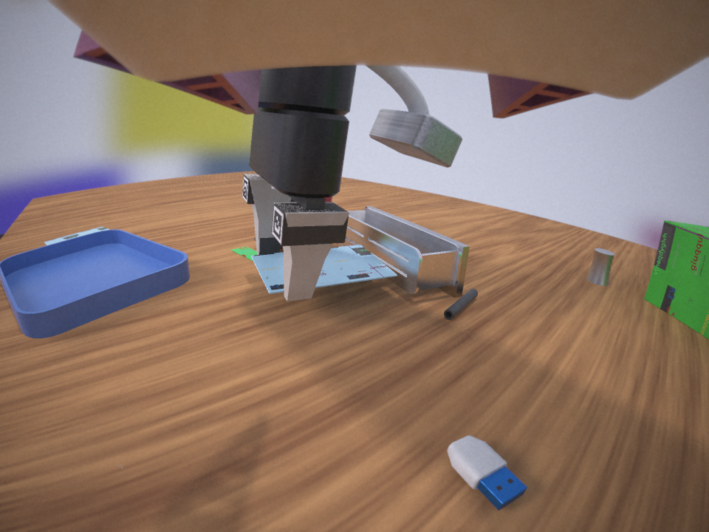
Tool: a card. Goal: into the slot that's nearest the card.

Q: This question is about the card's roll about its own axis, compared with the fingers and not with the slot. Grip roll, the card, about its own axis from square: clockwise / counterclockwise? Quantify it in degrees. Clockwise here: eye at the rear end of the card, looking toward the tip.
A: 0°
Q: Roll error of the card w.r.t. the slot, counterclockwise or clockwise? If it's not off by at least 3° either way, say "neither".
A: clockwise
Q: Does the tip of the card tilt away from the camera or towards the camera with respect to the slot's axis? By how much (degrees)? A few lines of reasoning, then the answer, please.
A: If it were straight, the card would be seen about 61° from end-on
It's seen about 61° from end-on
Its rear end leans 61 - 61 = 0°
So: 0°
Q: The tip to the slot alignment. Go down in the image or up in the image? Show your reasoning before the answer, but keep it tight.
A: Tip at (377, 259), slot at (385, 262)
Gap along the axis ≈ 5.8 mm
Pushed straight in, it lands at (384, 258)
Its miss has a component of 4.6 px up in the image
Scale that way ≈ 1.38 px/mm
Offset = 4.6 / 1.38 = 3.3 mm
So: down
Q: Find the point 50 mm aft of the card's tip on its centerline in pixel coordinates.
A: (312, 266)
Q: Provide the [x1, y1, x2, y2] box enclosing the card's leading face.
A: [361, 245, 396, 275]
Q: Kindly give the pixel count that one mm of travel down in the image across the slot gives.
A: 1.4
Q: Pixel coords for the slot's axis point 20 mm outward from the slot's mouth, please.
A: (361, 265)
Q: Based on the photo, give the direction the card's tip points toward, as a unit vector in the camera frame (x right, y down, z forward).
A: [0.90, -0.10, 0.43]
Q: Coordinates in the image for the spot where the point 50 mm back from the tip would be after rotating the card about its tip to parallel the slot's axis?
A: (312, 266)
